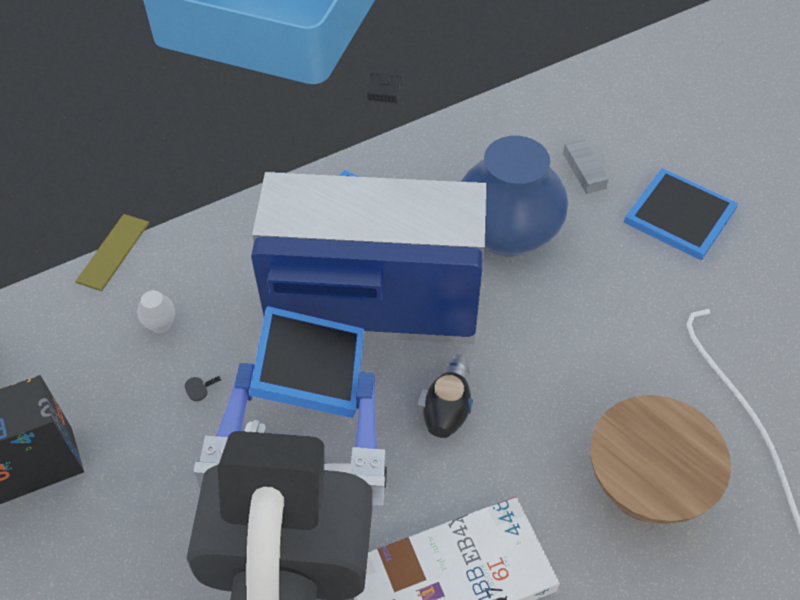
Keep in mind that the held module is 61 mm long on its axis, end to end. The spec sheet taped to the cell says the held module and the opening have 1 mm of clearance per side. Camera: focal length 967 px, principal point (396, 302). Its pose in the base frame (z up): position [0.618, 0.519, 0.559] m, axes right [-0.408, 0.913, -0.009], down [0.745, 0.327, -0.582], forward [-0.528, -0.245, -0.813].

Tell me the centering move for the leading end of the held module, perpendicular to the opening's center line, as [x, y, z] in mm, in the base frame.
[-2.0, 5.5, 16.8]

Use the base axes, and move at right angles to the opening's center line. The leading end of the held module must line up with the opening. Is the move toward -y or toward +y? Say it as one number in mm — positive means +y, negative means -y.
5.5

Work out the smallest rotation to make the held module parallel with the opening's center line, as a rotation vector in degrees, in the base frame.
[-3, 9, -2]

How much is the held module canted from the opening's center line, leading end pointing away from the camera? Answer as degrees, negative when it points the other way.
9.7

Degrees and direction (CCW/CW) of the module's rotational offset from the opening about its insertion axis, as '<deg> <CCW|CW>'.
16.2 CW

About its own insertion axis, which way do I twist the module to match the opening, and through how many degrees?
Counterclockwise, through 16.2 degrees.

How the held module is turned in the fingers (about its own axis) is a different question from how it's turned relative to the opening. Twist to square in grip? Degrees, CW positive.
-14.3°

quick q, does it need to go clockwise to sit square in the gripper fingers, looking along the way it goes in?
no

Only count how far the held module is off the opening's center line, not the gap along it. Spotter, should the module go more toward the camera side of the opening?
Yes

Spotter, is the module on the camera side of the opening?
No

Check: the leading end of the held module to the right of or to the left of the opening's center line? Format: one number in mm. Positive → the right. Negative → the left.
-3.2

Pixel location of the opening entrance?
(324, 290)

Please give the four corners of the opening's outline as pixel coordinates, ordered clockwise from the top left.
(272, 282), (376, 288), (377, 298), (273, 292)

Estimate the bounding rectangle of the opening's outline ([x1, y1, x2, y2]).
[272, 282, 377, 298]

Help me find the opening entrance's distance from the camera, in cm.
56.1 cm

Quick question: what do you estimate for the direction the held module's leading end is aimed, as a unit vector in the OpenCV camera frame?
[0.05, -0.71, 0.71]

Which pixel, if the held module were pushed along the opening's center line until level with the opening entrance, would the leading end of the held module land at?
(316, 306)

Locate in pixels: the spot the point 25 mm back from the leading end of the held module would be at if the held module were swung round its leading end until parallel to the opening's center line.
(309, 357)

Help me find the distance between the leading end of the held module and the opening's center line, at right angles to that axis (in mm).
17.8 mm

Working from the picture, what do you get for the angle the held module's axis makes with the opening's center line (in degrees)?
9.7°
